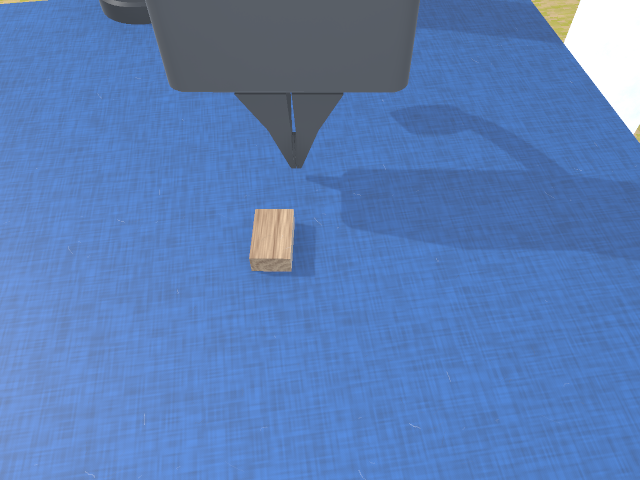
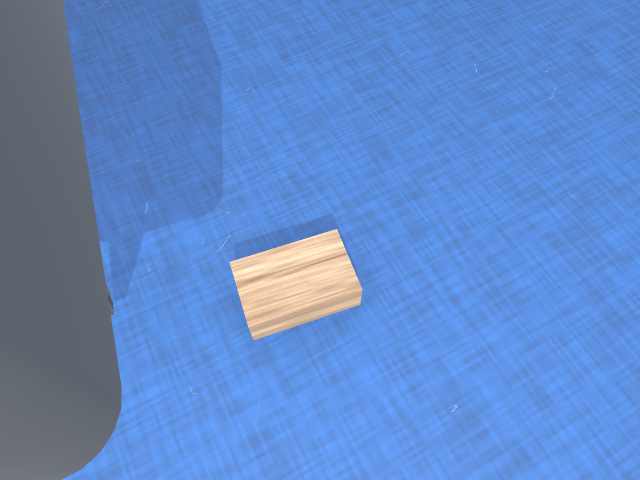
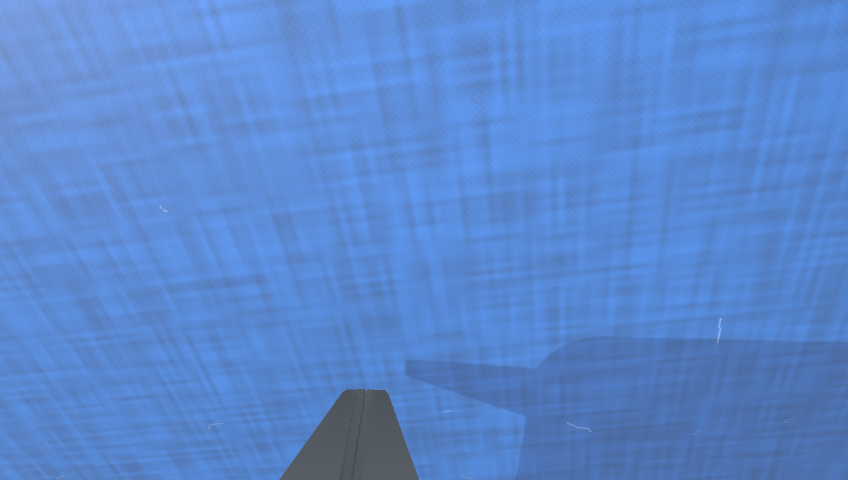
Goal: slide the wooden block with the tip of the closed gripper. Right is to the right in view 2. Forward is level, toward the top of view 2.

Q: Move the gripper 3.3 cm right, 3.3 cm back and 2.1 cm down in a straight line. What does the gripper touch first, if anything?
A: The table
